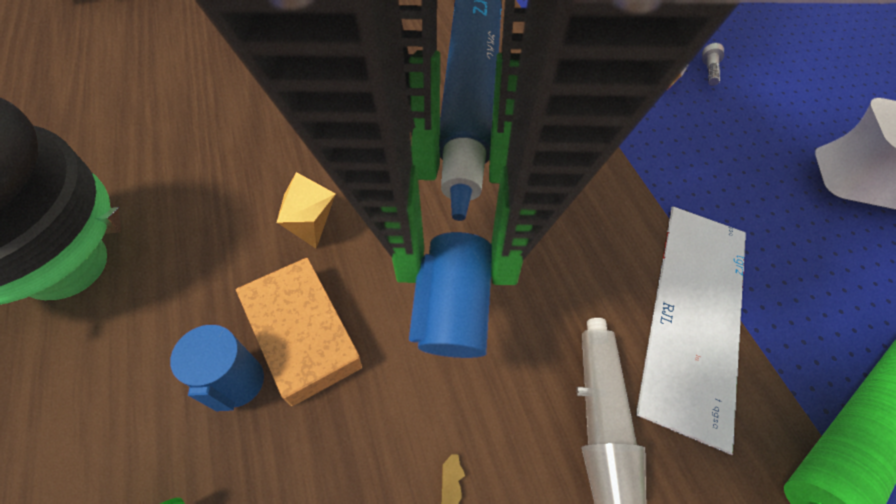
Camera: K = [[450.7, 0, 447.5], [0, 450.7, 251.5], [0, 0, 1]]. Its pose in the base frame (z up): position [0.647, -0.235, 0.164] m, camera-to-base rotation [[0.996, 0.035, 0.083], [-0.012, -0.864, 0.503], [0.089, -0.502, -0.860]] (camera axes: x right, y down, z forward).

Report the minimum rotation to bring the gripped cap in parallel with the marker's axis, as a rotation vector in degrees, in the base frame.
[-3, 0, 0]
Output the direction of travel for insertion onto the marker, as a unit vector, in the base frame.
[0.09, 0.99, 0.07]
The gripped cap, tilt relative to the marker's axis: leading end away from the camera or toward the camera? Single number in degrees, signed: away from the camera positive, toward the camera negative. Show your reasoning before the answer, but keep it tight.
Leading end at (461, 245)
30 mm back along its center line: (452, 349)
If it were straight, that would be at (452, 347)
The difference has a component of 1.8 px away from the camera
At about 0.98 px/mm, that's 1.8 / 0.98 = 1.8 mm
Its back end leans asin(1.8 / 30) = 3° that way, so its leading end points toward the camera
Answer: -3
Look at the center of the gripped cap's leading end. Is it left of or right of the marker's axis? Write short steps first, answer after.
Leading end at (461, 245), marker at (458, 217)
Gap along the axis ≈ 8.7 mm
Pushed straight on, it lands at (463, 219)
Its miss has a component of 4.9 px right
Scale that way ≈ 3.37 px/mm
Offset = 4.9 / 3.37 = 1.5 mm
Answer: right
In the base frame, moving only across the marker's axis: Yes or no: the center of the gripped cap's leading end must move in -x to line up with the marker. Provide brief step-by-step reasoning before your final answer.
Move right ≈ -1.5 mm, along [0.99, -0.10, 0.06]
Move away from the camera ≈ -0.9 mm, along [0.07, 0.07, -1.00]
x: -1.5 × 0.99 + -0.9 × 0.07 = -1.5 mm
Answer: yes
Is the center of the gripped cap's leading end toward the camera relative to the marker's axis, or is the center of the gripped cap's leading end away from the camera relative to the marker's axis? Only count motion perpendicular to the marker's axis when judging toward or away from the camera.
away
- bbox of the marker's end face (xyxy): [451, 213, 465, 220]
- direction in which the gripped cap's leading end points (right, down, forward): [0.09, -0.92, 0.39]
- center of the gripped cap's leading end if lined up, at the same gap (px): (456, 243)
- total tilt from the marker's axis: 3°
